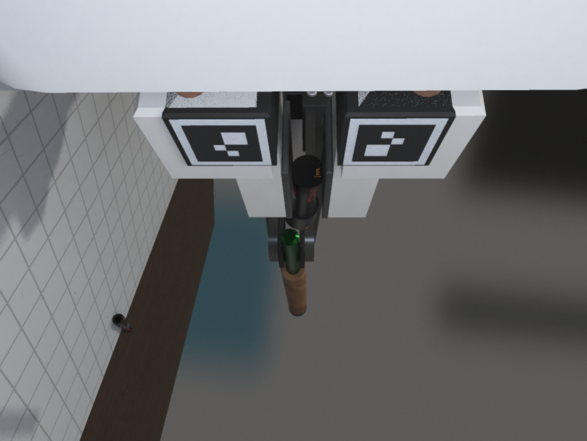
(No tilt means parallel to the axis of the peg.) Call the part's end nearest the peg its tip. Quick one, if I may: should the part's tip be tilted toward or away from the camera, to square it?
Toward
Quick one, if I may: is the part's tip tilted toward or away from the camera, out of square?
Away
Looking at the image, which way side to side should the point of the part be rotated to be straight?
Right
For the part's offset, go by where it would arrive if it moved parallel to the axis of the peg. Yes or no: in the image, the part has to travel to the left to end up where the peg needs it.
Yes
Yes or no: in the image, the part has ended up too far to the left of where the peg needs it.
No
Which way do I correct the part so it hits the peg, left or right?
left
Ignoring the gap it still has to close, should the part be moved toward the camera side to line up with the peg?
Yes
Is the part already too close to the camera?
No
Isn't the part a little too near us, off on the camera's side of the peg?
No
